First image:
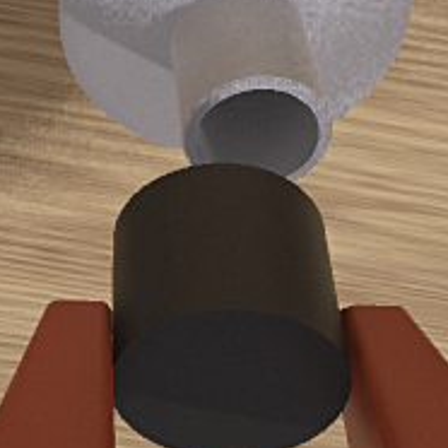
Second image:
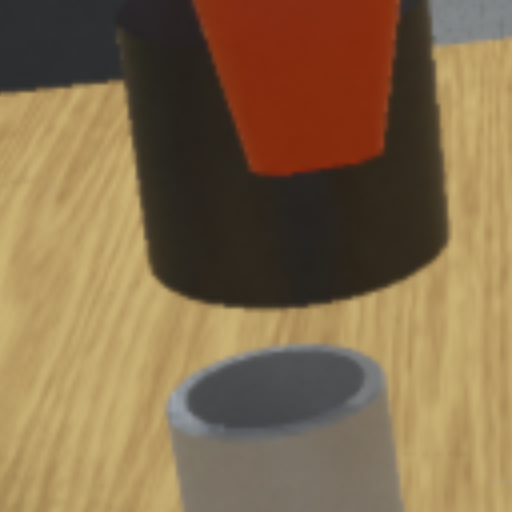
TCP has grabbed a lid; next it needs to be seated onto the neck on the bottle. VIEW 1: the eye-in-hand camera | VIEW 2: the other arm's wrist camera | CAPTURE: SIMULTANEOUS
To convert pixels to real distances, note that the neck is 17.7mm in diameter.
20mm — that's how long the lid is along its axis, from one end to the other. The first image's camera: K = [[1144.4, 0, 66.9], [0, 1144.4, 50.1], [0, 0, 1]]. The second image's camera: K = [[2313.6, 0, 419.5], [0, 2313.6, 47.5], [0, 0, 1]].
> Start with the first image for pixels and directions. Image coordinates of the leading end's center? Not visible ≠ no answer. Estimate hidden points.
(218,238)
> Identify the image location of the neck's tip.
(257,138)
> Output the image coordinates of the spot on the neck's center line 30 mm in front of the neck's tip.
(297,337)
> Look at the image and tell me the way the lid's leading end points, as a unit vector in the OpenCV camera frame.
[0.05, -0.60, 0.80]
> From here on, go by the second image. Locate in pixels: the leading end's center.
(299,247)
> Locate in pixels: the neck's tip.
(275,387)
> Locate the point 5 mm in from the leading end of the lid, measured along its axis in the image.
(293,185)
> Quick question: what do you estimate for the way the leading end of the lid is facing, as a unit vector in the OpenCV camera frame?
[0.09, 0.95, 0.31]
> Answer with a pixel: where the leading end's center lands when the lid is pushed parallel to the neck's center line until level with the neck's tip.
(323,409)
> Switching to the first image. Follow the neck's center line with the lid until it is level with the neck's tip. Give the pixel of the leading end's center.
(207,158)
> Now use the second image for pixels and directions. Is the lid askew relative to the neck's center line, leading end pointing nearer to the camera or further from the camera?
further
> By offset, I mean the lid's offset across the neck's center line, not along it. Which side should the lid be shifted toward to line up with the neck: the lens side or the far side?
the far side
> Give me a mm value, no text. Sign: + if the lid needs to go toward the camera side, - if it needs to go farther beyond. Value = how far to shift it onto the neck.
-5.5
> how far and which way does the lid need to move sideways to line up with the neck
3.5 mm left
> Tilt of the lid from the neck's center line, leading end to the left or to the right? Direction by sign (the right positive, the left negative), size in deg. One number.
-1.9
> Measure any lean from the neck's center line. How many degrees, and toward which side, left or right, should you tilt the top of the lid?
1.9 degrees, left
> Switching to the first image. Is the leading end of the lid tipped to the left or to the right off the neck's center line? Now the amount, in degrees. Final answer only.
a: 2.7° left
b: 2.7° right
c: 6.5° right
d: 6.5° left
b
